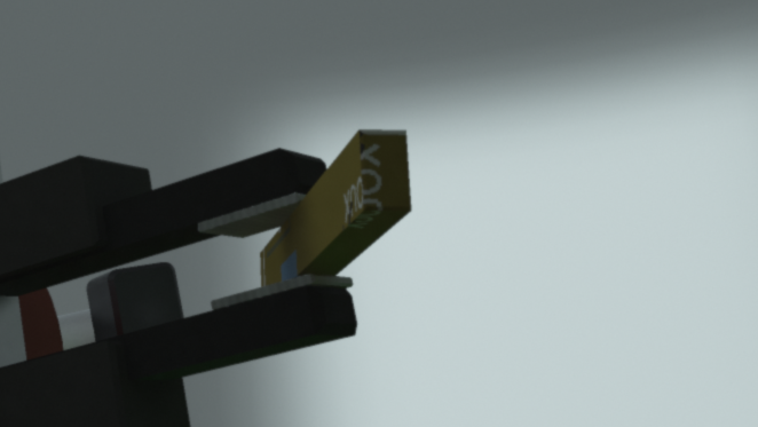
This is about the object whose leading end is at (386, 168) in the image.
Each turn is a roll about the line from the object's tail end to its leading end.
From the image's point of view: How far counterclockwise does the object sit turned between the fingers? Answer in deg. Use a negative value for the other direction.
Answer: -8
